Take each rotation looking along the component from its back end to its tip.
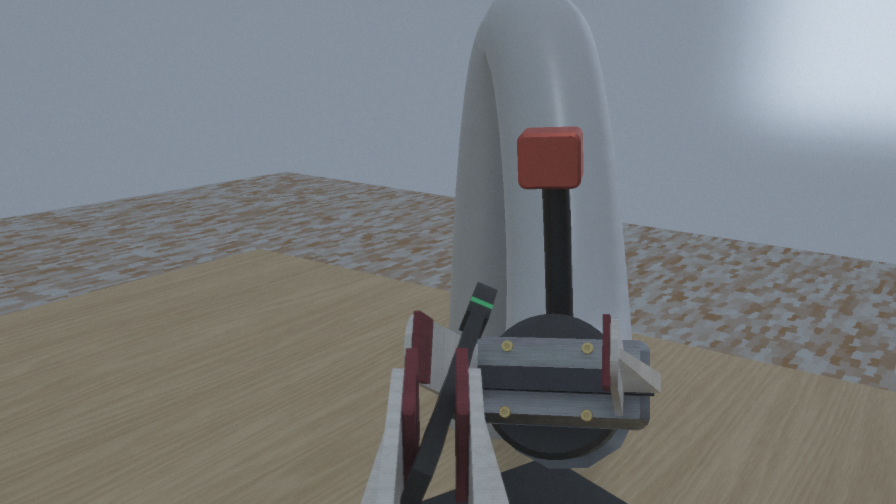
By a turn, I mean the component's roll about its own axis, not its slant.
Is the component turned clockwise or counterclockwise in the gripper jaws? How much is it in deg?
21 degrees clockwise
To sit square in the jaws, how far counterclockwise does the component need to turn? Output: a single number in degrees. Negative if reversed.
21
